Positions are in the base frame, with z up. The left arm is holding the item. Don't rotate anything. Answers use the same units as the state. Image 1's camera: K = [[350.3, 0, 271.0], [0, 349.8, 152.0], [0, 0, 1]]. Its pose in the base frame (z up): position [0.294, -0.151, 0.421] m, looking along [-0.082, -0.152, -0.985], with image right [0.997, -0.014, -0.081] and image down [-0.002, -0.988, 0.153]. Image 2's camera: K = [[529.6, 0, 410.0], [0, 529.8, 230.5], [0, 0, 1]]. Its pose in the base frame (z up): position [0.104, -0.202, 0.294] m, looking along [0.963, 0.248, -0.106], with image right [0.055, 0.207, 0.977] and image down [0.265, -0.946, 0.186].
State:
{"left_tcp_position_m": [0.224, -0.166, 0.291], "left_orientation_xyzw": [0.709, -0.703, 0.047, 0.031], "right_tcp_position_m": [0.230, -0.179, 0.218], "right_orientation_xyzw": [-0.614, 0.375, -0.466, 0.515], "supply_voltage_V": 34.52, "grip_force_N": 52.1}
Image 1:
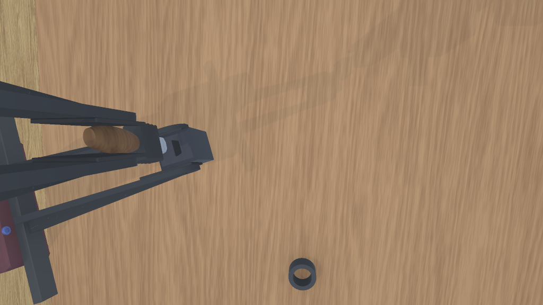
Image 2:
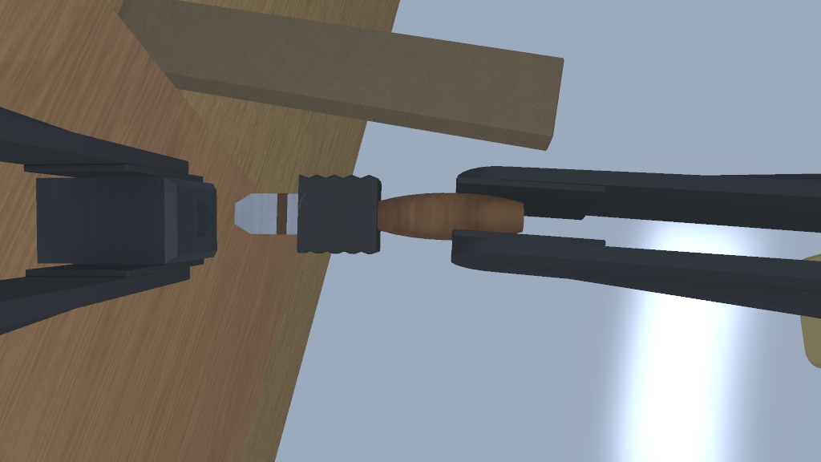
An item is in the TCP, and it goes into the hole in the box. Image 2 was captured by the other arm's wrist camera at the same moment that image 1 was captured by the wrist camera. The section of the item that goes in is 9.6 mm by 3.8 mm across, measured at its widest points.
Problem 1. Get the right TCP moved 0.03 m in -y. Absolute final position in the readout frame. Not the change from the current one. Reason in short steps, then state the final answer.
Now at [0.230, -0.179, 0.218]
Move by [0.000, -0.030, 0.000]
x: 0.230 + 0.000 = 0.230
y: -0.179 - 0.030 = -0.209
z: 0.218 + 0.000 = 0.218
=> [0.230, -0.209, 0.218]
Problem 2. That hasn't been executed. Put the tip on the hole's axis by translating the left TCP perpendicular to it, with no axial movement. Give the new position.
[0.227, -0.166, 0.291]
